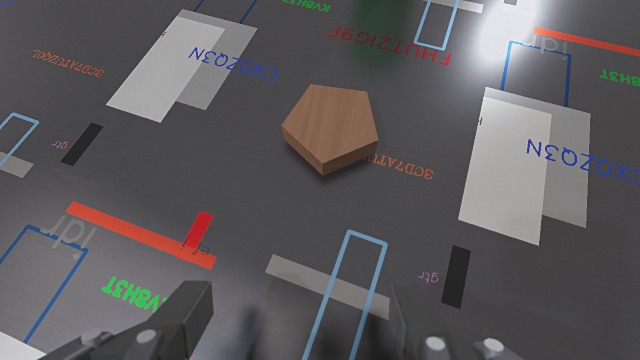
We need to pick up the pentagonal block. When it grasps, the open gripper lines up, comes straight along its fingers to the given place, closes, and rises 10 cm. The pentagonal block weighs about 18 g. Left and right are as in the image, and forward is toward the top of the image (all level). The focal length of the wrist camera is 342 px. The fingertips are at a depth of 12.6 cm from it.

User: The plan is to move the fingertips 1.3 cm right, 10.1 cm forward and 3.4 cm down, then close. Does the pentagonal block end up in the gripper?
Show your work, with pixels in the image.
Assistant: Open fingertips: (275, 124) and (386, 125)
Their height above the table: 1.2 cm
Way in: clear.
The fingers overlap it by 0.9 cm from their tips.
Width at the pads: 5.4 cm
Once gripped, the pads press on it about 5° from head-on.
Weight: about 18 g
Center of mass: (331, 126)
The pads can hold that.
Answer: Yes.

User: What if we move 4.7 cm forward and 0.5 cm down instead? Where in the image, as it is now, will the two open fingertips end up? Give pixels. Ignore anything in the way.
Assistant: (230, 187) and (377, 189)
